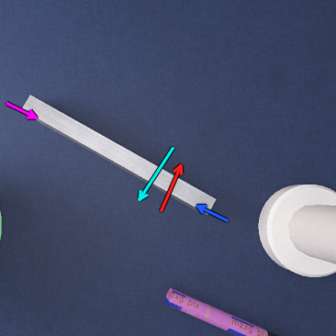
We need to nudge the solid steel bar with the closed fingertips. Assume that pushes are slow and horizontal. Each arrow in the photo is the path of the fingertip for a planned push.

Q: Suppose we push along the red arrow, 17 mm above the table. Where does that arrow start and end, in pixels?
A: From [161, 210] to [181, 165]

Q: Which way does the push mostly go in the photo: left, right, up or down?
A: up

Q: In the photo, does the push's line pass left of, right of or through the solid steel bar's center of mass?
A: Right of it

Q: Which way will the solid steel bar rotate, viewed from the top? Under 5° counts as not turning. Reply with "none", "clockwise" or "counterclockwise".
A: counterclockwise
